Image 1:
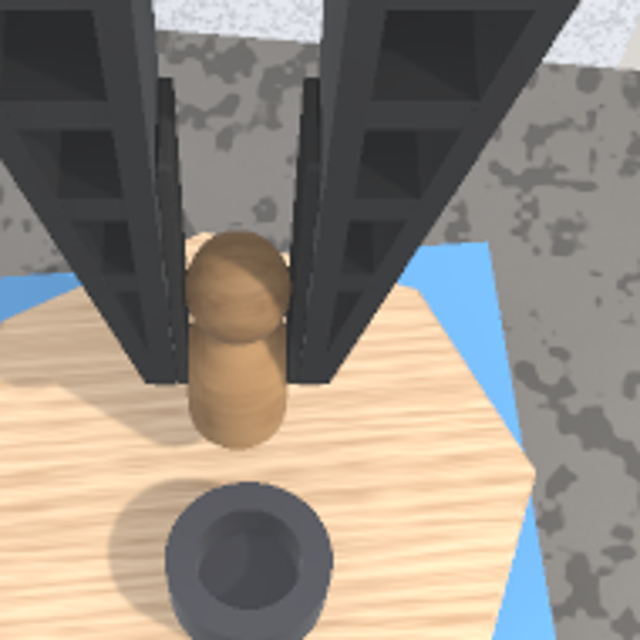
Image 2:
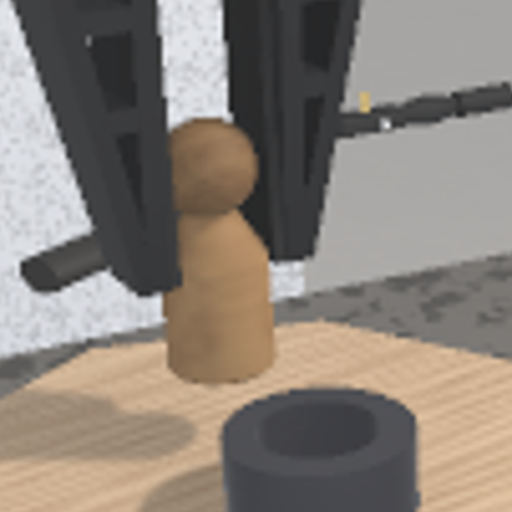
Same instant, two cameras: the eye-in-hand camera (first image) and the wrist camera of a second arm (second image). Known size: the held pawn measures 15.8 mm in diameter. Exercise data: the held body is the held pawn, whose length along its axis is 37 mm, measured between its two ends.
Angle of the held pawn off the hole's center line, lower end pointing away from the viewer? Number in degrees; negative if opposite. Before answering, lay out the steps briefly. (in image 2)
If it were straight, the held pawn would be seen about 66° from end-on
It's seen about 66° from end-on
Its top leans 66 - 66 = 0°
Final answer: 0
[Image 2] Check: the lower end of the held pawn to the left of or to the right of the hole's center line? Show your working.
Lower end at (222, 363), hole at (318, 429)
Gap along the axis ≈ 0.2 mm
Pushed straight in, it lands at (222, 364)
Its miss has a component of 90.6 px to the left
Scale that way ≈ 7.19 px/mm
Offset = 90.6 / 7.19 = 12.6 mm
Final answer: left
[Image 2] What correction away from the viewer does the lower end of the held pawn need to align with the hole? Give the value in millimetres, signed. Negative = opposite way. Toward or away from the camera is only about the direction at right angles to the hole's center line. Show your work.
Image 2: lower end at (222, 363), hole at (318, 429)
Image 1: lower end at (237, 407), hole at (248, 558)
Let g be the gap along the axis, d the offset away from image 2's camera, and s the offset to the right in image 2
s ≈ -12.6 mm
In image 2 it looks 10.3 mm out along the axis: 0.9 g + 0.45 d + 0.01 s = 10.3
In image 1 it looks 24.3 mm out along the axis: 0.38 g + 0.85 d - 0.36 s = 24.3
Solving: g = -0.1 mm, d = 23.3 mm
Final answer: -23.3
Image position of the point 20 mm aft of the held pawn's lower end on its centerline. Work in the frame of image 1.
(237, 332)
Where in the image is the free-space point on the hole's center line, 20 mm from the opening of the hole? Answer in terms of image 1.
(250, 502)
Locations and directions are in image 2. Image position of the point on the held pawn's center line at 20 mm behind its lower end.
(211, 233)
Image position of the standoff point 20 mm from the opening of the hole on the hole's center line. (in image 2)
(309, 287)
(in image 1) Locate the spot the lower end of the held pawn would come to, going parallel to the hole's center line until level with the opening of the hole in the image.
(237, 407)
